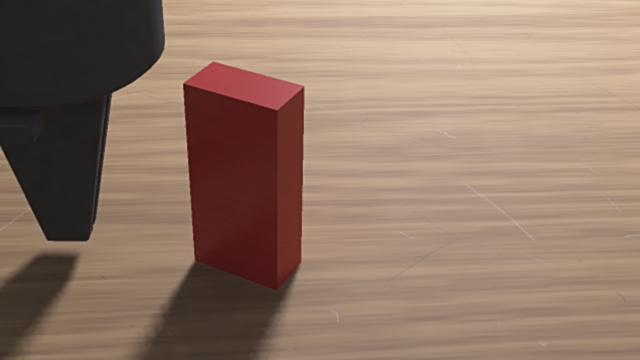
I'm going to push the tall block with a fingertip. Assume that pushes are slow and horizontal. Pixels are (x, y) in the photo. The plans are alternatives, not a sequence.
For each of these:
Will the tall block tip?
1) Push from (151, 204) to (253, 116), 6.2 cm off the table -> Yes.
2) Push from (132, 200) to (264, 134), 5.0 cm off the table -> Yes.
